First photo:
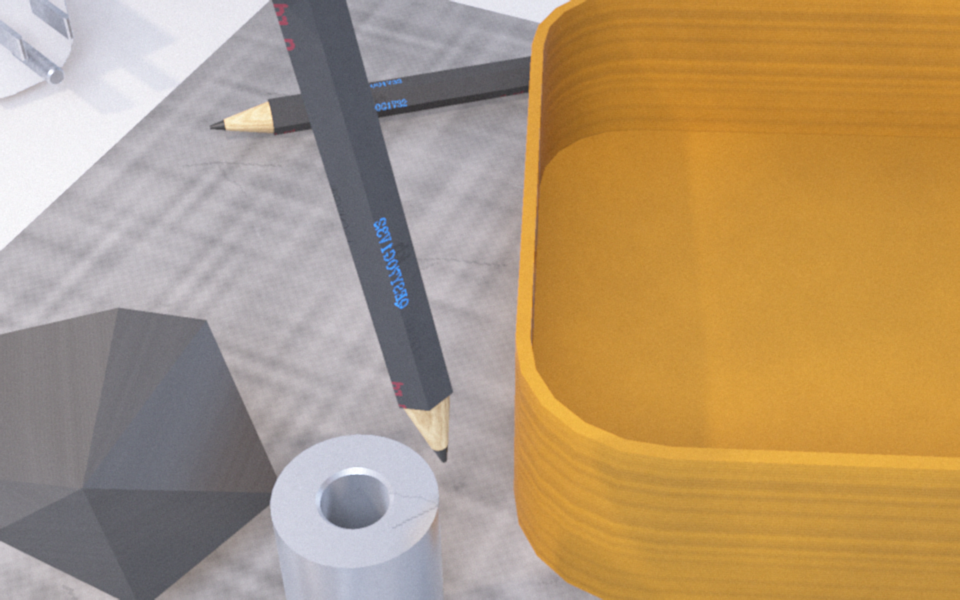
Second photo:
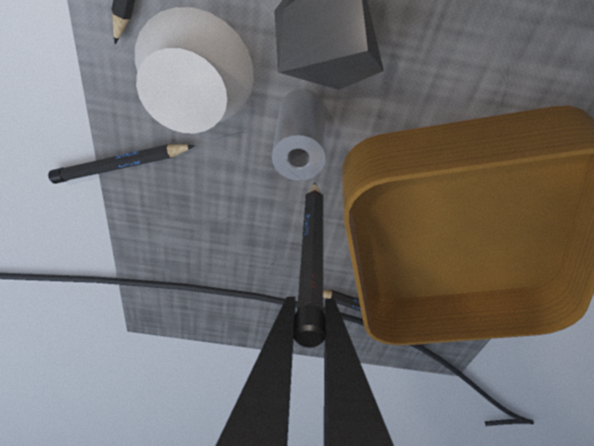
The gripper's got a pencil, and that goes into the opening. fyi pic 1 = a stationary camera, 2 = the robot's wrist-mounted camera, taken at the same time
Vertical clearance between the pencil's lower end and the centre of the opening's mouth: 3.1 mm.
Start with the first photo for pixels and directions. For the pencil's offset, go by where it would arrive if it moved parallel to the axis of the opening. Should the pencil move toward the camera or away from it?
toward

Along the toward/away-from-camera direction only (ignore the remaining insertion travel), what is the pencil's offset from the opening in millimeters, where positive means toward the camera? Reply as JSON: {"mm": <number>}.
{"mm": -3}

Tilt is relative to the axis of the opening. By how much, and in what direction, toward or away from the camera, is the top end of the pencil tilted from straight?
4° away from the camera

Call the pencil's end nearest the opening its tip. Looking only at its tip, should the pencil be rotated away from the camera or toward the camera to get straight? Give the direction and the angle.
Away from the camera, 4°

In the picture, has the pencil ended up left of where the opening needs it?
No

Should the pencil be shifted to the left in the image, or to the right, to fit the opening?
It should be shifted to the left.

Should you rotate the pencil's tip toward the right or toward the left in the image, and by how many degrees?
Toward the left, 9°

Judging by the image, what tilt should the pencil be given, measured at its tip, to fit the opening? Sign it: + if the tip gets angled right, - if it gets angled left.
-9°

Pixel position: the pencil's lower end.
(444, 460)

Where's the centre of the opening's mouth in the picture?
(354, 498)

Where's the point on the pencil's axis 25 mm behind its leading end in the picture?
(407, 336)

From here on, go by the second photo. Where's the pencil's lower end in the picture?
(314, 183)

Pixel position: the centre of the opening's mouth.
(298, 158)

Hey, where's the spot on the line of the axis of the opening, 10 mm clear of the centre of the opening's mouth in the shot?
(297, 171)

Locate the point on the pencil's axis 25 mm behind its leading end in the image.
(313, 210)

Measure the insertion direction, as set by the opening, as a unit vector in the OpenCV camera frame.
[0.05, -0.67, 0.74]

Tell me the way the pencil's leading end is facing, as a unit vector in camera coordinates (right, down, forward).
[0.05, -0.53, 0.85]

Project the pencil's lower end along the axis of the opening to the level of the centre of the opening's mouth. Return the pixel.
(314, 179)

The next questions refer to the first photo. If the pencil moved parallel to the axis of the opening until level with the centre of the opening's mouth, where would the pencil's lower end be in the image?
(444, 474)

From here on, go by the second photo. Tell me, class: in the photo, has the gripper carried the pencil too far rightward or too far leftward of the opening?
It has carried it too far rightward.

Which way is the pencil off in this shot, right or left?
It's off to the right.
